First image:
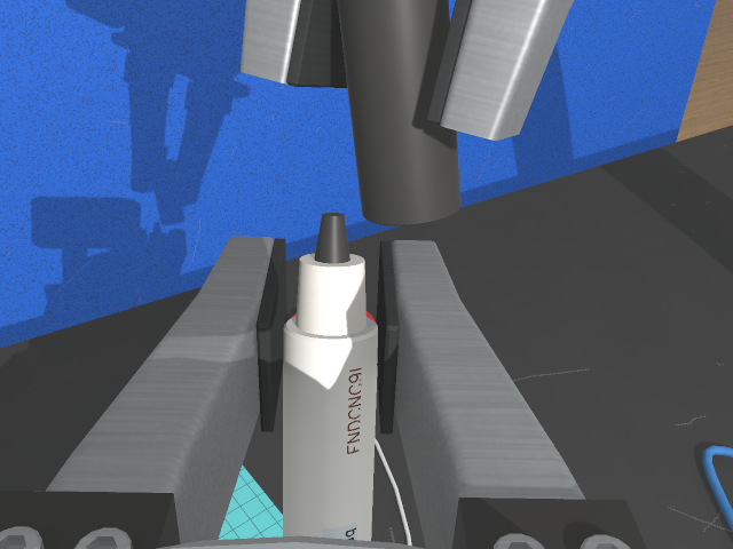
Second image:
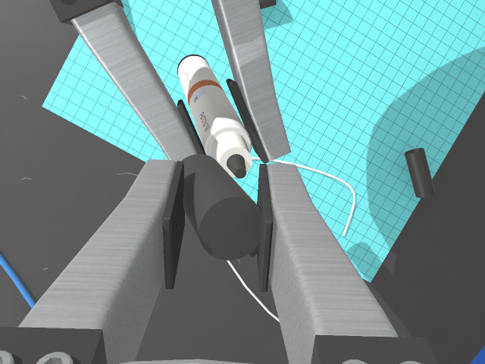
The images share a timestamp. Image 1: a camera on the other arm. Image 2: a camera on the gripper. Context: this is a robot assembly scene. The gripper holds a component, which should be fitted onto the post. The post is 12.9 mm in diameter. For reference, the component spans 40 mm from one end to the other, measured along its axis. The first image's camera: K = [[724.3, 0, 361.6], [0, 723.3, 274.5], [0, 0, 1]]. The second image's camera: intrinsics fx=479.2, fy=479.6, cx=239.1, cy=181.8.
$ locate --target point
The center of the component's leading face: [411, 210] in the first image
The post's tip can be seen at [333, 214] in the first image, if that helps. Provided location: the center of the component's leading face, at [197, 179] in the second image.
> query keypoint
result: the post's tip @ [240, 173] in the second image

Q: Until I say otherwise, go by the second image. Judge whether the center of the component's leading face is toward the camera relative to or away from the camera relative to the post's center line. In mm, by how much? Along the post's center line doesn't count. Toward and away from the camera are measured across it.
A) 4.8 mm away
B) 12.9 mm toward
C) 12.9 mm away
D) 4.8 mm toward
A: D

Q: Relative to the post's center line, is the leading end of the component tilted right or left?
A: left

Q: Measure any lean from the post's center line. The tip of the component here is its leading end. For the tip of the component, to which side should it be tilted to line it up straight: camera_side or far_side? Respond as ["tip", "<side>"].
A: ["tip", "camera_side"]

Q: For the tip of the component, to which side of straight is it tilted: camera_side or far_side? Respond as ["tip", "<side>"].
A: ["tip", "far_side"]

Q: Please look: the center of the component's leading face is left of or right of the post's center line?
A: left

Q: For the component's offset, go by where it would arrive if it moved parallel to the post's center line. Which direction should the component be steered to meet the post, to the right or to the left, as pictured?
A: It should be steered to the right.
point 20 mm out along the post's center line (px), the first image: [335, 97]
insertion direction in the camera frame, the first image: [-0.03, 0.97, 0.25]
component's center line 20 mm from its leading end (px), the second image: [212, 200]
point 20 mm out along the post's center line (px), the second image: [255, 205]
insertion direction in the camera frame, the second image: [-0.21, -0.48, 0.85]
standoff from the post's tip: 2.0 mm
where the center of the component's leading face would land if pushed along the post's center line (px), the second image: [197, 176]
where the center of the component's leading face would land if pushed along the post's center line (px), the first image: [410, 221]
